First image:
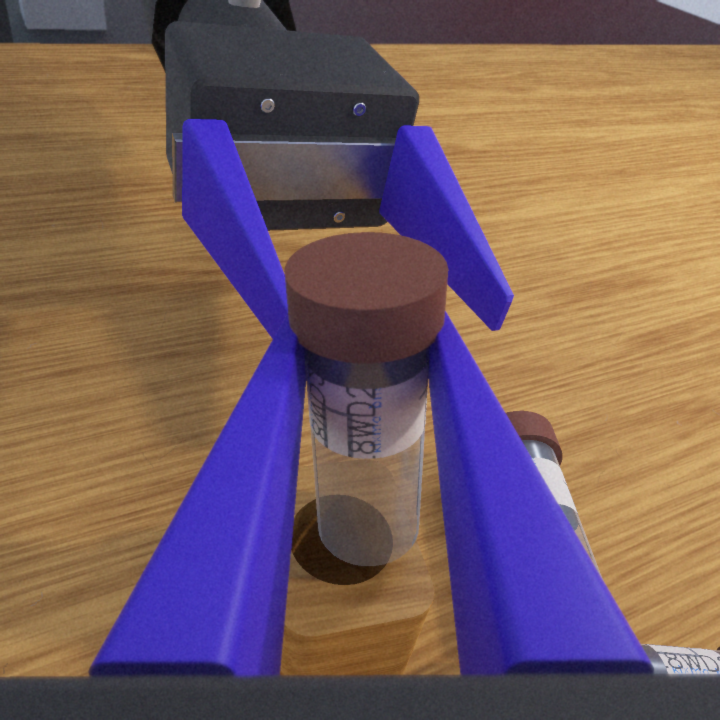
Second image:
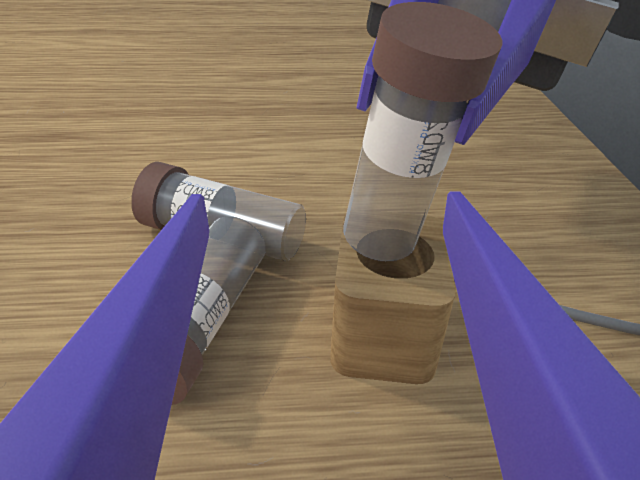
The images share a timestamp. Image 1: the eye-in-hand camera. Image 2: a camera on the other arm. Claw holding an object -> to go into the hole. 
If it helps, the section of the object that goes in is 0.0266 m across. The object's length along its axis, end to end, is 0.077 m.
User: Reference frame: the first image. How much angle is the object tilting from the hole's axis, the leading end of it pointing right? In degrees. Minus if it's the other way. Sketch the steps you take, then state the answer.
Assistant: Leading end at [368, 526]
50 mm back along its center line: [367, 375]
If it were straight, that would be at [401, 390]
The difference has a component of 36.6 px left
At about 4.61 px/mm, that's 36.6 / 4.61 = 7.9 mm
Its back end leans asin(7.9 / 50) = 9° that way, so its leading end points right
Answer: 9
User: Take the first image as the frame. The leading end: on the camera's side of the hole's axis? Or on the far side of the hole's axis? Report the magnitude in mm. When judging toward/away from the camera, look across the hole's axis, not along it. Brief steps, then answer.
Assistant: The first image: leading end at [368, 526], hole at [341, 537]
The second image: leading end at [379, 235], hole at [395, 252]
Let g be the gap along the axis, d the offset away from the first image's camera, and s the offset to the right in the first image
s ≈ 6.5 mm
In the first image it looks 4.1 mm out along the axis: 0.56 g + 0.83 d - 0.03 s = 4.1
In the second image it looks 5.2 mm out along the axis: 0.78 g - 0.59 d + 0.22 s = 5.2
Solving: g = 5.8 mm, d = 1.3 mm
Answer: far side, 1.3 mm
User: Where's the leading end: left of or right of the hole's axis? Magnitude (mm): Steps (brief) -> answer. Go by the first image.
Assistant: Leading end at [368, 526], hole at [341, 537]
Gap along the axis ≈ 5.8 mm
Pushed straight in, it lands at [365, 538]
Its miss has a component of 23.9 px right
Scale that way ≈ 3.71 px/mm
Offset = 23.9 / 3.71 = 6.4 mm
Answer: right, 6.4 mm
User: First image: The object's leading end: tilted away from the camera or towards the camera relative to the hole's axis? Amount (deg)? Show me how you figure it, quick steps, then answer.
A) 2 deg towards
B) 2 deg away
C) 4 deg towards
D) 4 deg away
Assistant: If it were straight, the object would be seen about 36° from end-on
It's seen about 40° from end-on
Its back end leans 40 - 36 = 4° away from the camera, so its leading end points towards the camera
Answer: C
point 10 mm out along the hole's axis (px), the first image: [345, 515]
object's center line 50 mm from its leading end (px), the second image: [415, 116]
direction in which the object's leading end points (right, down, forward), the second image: [-0.13, 0.69, 0.71]
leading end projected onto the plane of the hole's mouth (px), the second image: [377, 248]
